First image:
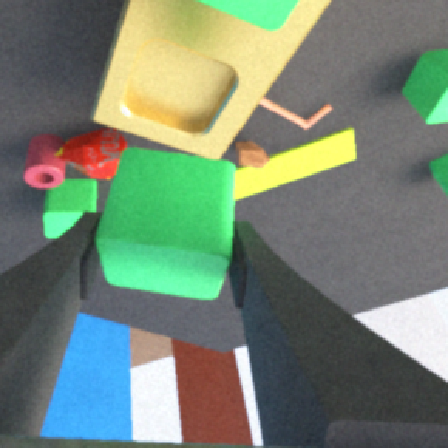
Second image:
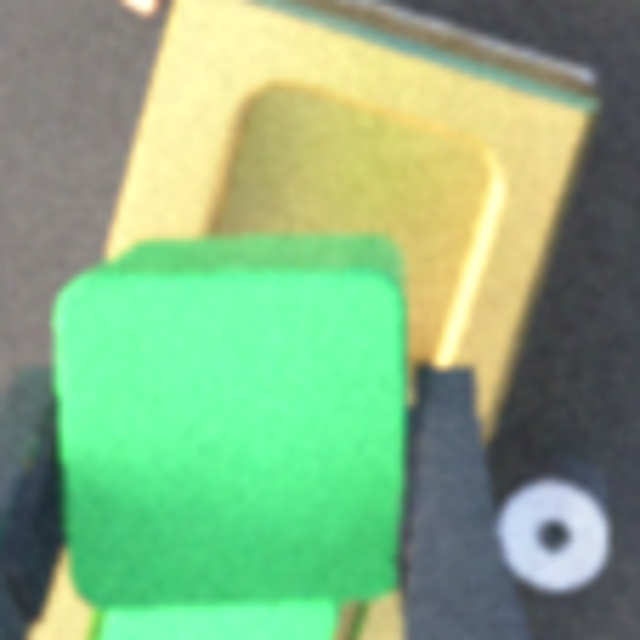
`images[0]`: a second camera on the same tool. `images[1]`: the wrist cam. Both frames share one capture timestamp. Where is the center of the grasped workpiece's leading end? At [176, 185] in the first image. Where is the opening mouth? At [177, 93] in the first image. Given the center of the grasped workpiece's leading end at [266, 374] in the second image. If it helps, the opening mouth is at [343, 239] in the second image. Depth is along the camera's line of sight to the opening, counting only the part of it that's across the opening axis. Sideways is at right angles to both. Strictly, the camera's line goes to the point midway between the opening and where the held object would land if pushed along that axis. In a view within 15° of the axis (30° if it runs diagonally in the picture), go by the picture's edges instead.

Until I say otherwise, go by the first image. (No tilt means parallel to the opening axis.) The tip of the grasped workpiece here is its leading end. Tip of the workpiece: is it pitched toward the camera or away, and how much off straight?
Toward, 6°
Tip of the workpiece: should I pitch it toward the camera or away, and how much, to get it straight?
Away, 6°
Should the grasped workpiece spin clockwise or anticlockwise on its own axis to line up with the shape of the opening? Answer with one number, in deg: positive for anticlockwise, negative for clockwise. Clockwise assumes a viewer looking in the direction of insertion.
-18
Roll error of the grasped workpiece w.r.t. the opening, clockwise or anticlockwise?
anticlockwise
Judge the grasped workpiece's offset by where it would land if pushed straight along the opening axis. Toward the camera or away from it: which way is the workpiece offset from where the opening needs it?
Toward
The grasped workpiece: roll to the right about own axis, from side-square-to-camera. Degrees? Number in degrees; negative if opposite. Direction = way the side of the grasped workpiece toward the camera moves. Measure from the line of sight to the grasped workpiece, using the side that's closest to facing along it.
-3
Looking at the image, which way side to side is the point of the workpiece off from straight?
Right
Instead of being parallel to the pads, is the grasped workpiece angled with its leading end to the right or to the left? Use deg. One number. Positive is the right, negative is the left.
6
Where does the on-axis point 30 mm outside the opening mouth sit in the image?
[171, 146]
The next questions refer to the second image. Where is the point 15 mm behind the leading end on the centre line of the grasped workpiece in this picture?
[251, 410]
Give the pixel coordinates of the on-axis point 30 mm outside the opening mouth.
[315, 297]
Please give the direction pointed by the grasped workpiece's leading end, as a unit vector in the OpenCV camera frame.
[-0.10, -0.10, 0.99]
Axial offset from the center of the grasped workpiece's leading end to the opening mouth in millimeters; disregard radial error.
49.2 mm
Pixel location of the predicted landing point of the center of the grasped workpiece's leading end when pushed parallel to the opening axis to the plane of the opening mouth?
[323, 261]
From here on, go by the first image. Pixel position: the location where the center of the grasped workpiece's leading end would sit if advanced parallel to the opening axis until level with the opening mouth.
[185, 87]
